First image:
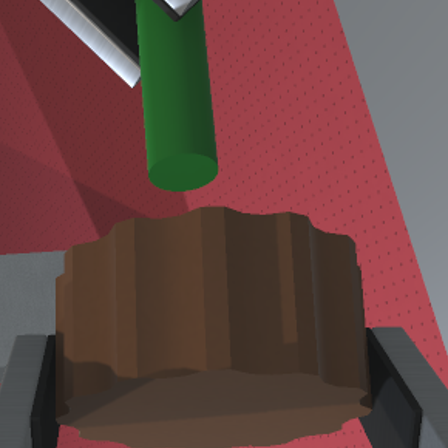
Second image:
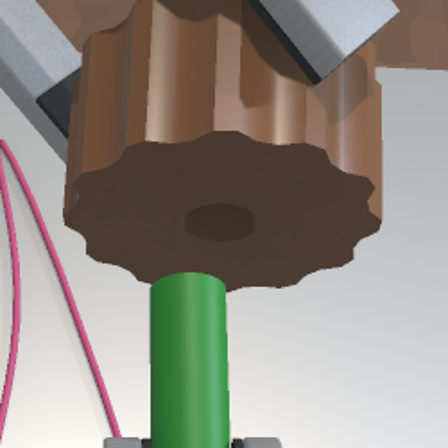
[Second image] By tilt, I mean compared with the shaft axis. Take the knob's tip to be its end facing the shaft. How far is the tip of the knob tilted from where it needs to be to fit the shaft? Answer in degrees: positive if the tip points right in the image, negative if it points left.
-3°
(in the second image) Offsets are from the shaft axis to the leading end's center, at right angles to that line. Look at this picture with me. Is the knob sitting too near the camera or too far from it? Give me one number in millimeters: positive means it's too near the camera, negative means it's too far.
-4.1 mm
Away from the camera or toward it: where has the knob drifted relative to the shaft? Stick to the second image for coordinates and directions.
Away from it
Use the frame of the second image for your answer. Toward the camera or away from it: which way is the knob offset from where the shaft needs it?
Away
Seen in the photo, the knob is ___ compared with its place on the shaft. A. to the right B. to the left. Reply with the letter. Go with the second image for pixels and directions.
A
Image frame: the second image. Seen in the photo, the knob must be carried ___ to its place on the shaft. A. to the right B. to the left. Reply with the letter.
B
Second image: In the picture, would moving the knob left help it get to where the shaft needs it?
Yes
